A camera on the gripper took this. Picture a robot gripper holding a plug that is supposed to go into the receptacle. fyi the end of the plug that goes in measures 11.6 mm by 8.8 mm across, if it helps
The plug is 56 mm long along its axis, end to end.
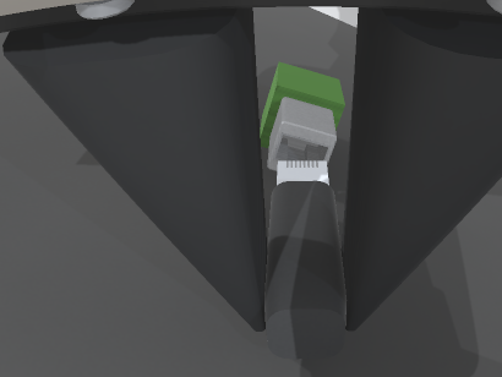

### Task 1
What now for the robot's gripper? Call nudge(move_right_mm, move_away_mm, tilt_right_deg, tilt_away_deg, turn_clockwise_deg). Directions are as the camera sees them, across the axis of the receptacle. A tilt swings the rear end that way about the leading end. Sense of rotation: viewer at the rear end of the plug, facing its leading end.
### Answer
nudge(0.0, 0.0, 0, 0, 17)
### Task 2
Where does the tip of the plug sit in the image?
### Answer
(302, 172)
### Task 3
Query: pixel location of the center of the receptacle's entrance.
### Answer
(301, 153)
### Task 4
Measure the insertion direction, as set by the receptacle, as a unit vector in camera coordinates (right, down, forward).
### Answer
[0.01, -0.62, 0.79]
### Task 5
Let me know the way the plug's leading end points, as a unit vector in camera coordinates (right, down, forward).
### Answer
[0.01, -0.62, 0.79]
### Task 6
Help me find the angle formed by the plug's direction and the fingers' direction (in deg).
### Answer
75.0
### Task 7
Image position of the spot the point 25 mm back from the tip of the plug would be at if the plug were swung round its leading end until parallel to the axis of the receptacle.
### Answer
(303, 228)
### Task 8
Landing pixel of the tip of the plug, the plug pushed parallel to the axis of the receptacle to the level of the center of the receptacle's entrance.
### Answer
(301, 153)
